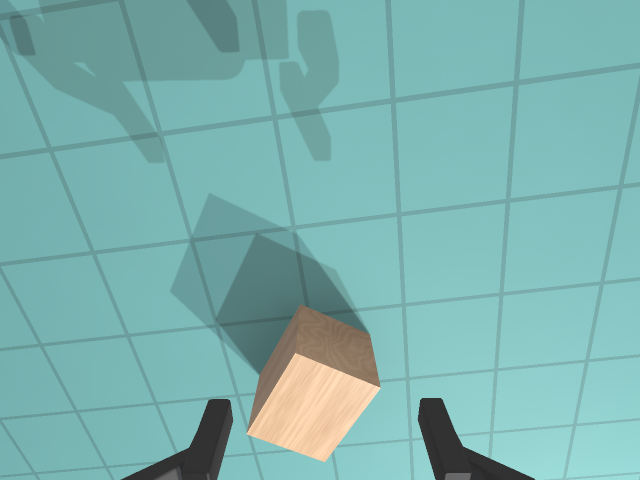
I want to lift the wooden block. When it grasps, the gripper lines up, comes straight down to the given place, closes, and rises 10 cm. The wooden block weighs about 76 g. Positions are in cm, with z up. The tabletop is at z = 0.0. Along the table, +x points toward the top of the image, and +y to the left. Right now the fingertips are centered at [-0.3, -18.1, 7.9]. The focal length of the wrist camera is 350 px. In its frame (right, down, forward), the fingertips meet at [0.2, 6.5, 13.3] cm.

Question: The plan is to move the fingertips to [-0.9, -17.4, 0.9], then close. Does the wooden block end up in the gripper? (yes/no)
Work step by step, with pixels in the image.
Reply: Open fingertips: [249, 316] and [373, 315]
Their height above the table: 0.9 cm
Way in: clear.
The fingers overlap it by 3.4 cm from their tips.
They meet a corner or a slope.
That's too steep for friction to hold.
Answer: no

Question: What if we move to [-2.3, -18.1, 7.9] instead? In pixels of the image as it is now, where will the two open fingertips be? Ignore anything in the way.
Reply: [236, 446] and [413, 446]

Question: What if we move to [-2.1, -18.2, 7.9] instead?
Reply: [240, 442] and [417, 441]

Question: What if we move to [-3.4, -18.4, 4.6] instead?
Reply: [261, 400] and [402, 399]

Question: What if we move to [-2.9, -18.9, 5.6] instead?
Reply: [266, 410] and [417, 410]

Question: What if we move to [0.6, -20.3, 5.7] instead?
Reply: [294, 351] and [459, 350]

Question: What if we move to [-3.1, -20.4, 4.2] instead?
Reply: [300, 391] and [439, 390]
